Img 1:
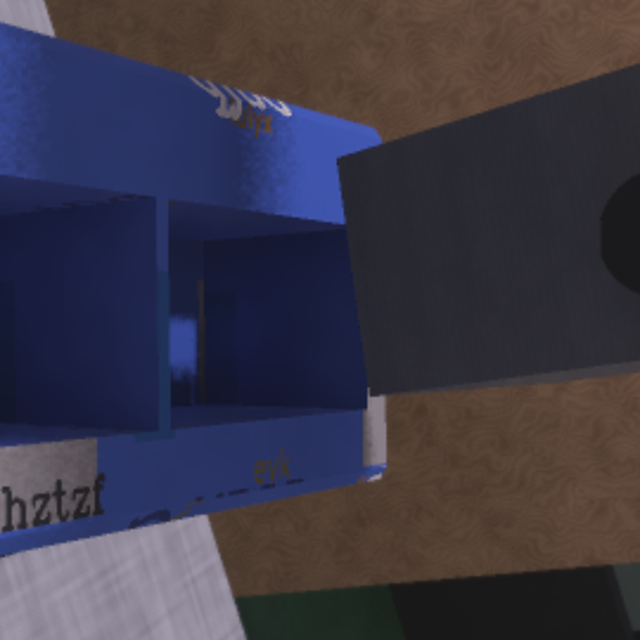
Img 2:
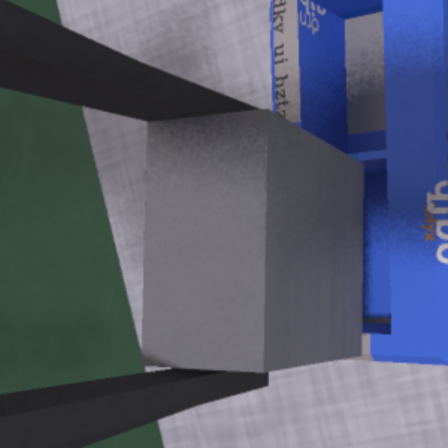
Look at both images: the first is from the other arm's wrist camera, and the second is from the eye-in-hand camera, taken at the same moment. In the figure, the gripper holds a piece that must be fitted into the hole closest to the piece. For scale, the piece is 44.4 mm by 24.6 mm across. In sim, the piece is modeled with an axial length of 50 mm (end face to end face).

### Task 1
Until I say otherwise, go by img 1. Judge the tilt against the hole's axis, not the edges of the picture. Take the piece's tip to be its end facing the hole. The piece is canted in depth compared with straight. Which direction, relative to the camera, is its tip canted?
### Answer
Away from the camera
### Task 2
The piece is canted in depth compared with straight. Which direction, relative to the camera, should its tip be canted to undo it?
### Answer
Toward the camera
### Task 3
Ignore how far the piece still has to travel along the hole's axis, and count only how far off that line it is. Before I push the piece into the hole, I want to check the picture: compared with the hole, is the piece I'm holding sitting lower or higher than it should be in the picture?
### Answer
higher
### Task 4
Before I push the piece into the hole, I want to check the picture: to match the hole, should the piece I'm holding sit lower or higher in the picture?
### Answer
lower
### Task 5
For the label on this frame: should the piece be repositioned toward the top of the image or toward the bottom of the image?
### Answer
Bottom
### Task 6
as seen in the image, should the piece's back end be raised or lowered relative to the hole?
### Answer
it should be lowered.
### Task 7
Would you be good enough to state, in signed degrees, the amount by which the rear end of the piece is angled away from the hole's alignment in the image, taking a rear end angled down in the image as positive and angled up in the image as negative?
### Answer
-8°
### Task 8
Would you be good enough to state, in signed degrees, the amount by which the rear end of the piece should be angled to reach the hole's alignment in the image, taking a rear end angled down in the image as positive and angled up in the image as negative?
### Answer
+8°
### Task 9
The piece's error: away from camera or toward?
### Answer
Away from the camera.
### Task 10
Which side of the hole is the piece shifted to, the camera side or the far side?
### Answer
The far side, 3.1 mm.
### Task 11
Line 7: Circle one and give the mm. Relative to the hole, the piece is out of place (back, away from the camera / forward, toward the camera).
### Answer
Back, away from the camera, 3.1 mm
